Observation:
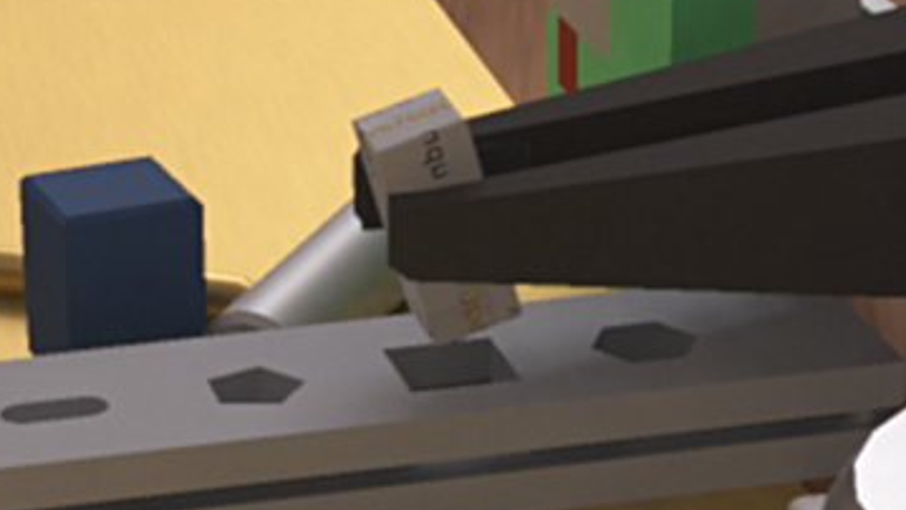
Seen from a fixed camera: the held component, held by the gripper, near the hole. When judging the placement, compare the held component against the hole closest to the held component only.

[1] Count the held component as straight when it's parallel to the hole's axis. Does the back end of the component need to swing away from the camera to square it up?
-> Yes
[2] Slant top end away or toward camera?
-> away
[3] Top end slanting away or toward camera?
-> toward
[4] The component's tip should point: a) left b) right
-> a
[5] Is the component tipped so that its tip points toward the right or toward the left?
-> Its tip points toward the right.
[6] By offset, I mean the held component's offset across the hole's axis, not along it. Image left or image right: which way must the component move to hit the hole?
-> Image left
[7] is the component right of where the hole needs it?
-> yes
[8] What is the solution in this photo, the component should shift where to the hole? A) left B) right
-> A
